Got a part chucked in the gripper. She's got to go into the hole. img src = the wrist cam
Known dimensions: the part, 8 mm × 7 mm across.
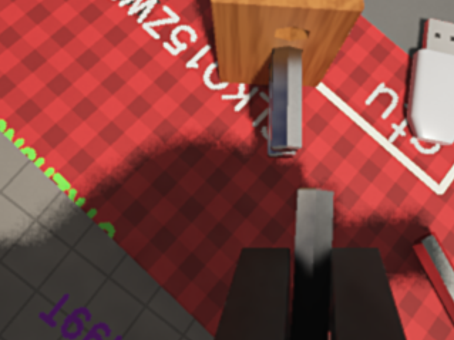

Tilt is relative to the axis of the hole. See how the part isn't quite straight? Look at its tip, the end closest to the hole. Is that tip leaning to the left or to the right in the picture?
Right

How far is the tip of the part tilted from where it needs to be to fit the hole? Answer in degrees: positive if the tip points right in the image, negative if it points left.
+3°

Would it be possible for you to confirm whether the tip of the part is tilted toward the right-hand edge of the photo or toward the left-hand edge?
It is tilted toward the right-hand edge.

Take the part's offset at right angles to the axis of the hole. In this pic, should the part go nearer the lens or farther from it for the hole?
Farther

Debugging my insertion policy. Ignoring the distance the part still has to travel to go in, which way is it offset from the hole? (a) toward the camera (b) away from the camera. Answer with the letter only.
a

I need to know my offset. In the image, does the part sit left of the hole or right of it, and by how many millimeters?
Right of it, 5 mm

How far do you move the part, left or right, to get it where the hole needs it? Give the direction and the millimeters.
5 mm left
